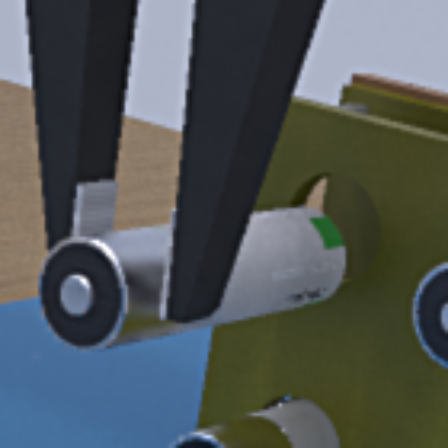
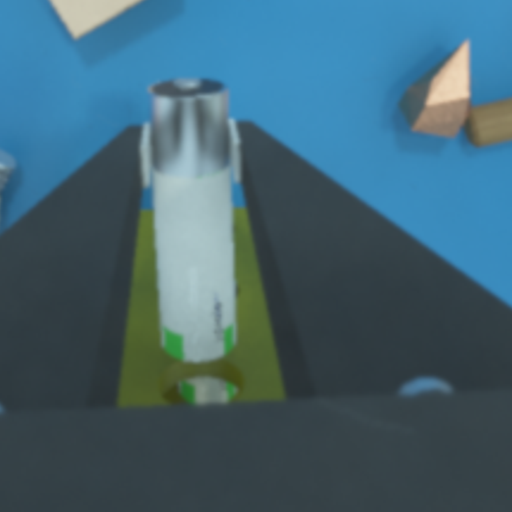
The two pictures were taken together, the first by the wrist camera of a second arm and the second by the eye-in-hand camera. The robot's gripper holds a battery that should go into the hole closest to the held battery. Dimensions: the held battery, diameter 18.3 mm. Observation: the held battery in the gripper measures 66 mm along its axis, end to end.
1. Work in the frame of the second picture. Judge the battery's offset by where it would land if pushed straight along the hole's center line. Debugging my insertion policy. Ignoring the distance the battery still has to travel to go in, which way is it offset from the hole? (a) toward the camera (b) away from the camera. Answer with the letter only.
b
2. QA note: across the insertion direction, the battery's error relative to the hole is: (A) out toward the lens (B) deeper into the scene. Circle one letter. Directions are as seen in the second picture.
B
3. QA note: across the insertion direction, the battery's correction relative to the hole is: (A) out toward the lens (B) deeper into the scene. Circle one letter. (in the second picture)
A
